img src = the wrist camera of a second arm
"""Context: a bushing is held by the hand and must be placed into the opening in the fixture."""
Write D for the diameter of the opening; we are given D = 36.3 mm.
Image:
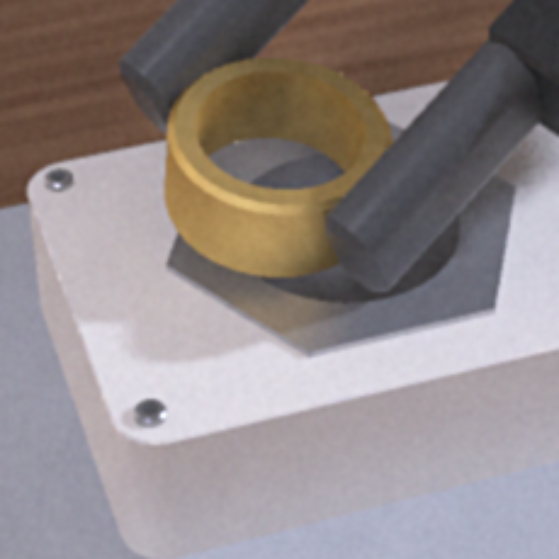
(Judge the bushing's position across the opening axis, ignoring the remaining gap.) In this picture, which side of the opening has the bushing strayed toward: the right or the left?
It has strayed toward the left.
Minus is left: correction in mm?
11 mm
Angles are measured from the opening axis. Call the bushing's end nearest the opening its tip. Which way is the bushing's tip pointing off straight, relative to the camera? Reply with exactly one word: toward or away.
away
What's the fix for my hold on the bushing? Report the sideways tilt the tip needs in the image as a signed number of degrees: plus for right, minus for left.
5°
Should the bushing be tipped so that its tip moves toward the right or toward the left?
Its tip should move toward the right.
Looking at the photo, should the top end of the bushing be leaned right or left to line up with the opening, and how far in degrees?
Left, 5°
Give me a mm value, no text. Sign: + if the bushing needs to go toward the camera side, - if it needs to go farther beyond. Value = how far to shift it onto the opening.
2
